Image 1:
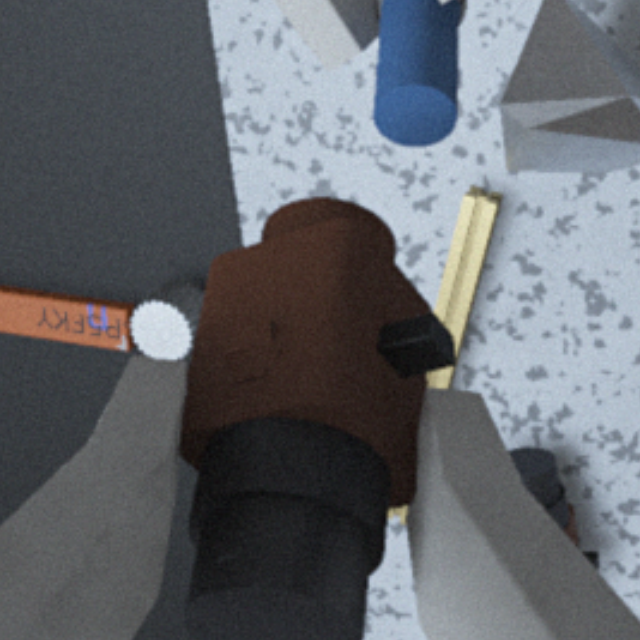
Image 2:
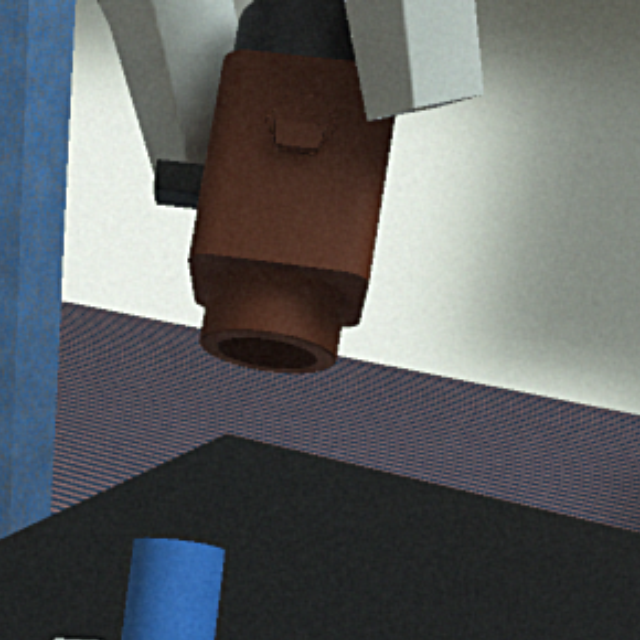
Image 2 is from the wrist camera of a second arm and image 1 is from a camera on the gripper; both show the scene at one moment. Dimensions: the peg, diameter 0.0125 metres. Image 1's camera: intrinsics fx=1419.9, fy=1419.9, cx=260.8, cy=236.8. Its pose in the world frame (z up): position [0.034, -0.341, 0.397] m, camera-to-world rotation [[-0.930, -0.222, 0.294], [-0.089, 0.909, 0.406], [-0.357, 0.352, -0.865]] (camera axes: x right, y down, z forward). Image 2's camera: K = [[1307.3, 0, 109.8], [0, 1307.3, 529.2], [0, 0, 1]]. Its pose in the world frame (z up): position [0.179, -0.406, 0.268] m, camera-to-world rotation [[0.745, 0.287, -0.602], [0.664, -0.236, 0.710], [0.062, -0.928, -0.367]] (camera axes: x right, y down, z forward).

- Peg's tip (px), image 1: (415, 117)
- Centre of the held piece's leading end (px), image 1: (328, 241)
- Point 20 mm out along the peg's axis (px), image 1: (410, 214)
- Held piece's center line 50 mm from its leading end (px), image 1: (281, 573)
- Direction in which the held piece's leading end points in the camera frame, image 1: [0.14, -0.75, 0.64]
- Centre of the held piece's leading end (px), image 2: (266, 353)
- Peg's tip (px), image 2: (179, 545)
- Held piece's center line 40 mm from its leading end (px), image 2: (313, 75)
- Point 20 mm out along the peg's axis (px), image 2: (196, 403)
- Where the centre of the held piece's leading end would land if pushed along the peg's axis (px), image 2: (244, 547)
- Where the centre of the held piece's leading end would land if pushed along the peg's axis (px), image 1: (342, 110)

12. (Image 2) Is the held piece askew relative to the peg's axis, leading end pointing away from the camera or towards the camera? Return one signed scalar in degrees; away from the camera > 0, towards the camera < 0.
-1

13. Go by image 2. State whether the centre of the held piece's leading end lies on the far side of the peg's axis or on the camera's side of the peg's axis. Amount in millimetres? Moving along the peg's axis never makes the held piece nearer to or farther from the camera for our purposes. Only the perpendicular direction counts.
Camera's side, 6.5 mm

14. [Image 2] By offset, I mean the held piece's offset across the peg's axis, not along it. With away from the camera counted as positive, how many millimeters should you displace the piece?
6.5 mm

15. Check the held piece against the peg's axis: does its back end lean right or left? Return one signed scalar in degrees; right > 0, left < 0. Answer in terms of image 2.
3

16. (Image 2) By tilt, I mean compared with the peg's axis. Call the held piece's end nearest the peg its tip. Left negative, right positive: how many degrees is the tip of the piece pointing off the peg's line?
-3°

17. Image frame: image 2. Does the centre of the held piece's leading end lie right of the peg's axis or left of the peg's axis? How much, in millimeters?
Right, 8.7 mm

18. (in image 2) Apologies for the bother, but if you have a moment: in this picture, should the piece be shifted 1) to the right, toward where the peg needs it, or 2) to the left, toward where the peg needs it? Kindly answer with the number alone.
2
